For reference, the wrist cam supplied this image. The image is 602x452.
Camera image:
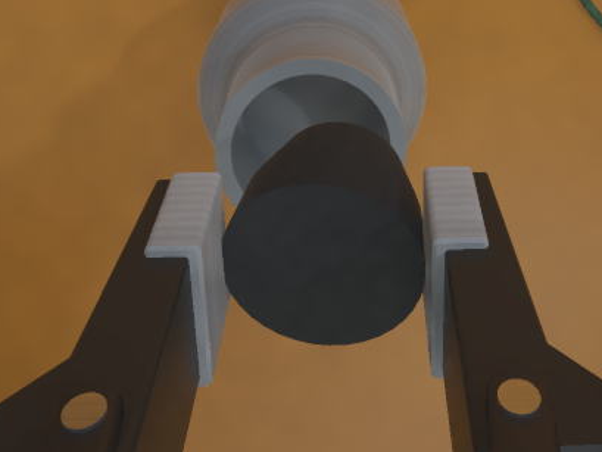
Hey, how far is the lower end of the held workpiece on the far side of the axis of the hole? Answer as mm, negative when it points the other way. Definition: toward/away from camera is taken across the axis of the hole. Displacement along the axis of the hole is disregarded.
-0.9
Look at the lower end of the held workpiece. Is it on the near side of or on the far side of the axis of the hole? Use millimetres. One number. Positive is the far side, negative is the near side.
-0.9
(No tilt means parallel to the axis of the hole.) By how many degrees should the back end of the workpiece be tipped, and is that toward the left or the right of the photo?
9°, toward the right.
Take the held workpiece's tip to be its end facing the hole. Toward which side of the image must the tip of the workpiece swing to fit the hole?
Left
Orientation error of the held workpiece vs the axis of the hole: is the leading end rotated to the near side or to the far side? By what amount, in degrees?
near side, 14 deg
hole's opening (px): (311, 151)
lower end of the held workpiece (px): (340, 175)
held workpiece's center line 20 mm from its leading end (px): (324, 256)
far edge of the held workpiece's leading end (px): (343, 226)
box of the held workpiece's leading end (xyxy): [277, 122, 404, 226]
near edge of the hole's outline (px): (310, 74)
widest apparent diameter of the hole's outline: 160 px
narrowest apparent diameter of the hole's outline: 150 px
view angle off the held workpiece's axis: 39 deg
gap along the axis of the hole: 13.5 mm
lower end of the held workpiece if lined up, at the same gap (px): (310, 181)
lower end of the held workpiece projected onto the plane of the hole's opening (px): (339, 146)
